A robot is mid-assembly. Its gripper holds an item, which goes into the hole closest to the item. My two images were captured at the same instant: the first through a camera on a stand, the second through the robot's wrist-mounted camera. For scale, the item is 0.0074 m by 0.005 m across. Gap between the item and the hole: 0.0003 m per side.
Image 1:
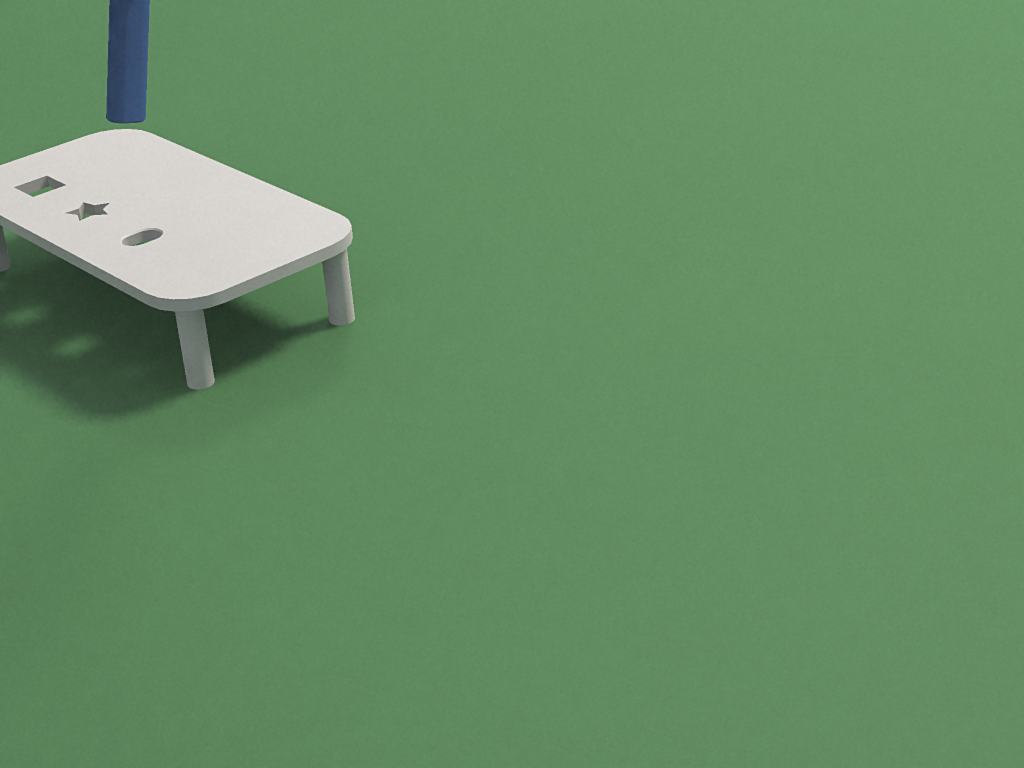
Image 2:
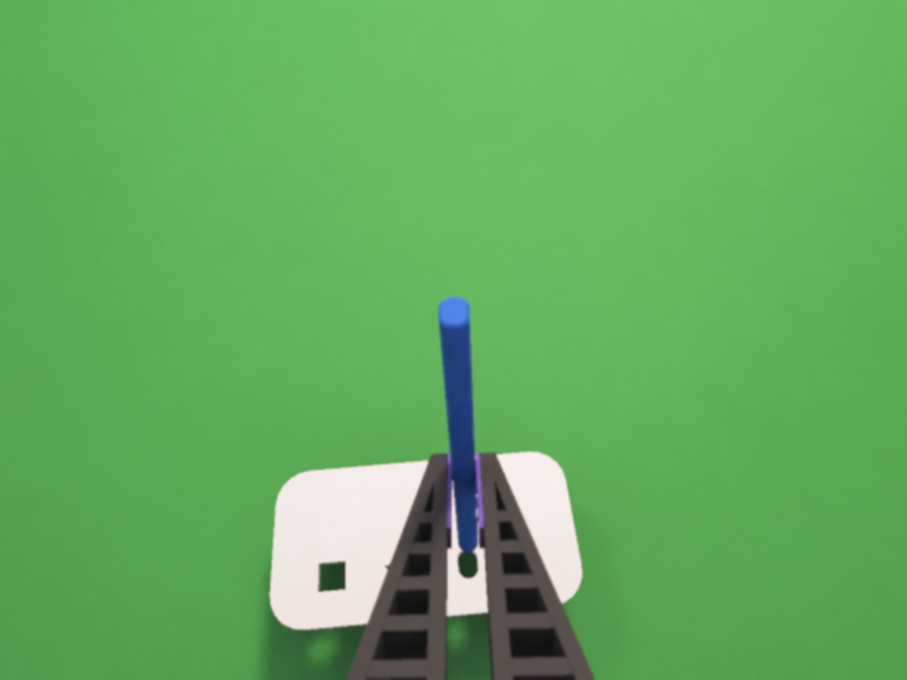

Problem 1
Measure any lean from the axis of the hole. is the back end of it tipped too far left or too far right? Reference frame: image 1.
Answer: right
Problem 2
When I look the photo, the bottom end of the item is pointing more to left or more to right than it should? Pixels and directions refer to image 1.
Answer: left
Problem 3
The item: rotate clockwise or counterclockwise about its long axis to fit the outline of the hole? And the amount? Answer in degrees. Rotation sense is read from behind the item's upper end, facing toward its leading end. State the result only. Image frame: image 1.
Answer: 4° counterclockwise
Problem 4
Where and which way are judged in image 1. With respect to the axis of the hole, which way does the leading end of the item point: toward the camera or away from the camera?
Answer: toward
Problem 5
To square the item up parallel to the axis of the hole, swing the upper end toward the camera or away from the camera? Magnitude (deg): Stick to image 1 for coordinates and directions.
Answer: 7° toward
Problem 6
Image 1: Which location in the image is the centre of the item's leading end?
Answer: (125,120)
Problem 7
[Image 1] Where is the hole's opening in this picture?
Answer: (141,236)
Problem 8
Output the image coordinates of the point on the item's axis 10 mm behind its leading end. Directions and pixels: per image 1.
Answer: (127,66)
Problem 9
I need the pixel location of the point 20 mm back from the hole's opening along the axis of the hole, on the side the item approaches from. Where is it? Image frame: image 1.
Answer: (124,138)
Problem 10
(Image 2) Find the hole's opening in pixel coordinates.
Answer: (467,563)
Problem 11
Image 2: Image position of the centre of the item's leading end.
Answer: (467,538)
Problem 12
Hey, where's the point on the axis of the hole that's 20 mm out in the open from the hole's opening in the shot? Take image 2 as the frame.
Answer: (468,546)
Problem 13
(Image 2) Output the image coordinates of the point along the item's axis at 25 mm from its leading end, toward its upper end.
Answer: (464,484)
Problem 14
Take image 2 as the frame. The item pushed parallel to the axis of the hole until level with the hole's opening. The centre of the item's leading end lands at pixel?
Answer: (467,560)
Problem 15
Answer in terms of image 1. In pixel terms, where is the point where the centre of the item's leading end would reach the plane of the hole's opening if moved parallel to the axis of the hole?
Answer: (145,235)
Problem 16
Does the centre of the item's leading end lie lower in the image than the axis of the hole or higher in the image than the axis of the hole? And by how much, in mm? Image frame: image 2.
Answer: 1.0 mm higher
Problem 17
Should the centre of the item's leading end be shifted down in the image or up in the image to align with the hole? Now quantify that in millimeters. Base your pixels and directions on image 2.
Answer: 1.0 mm down
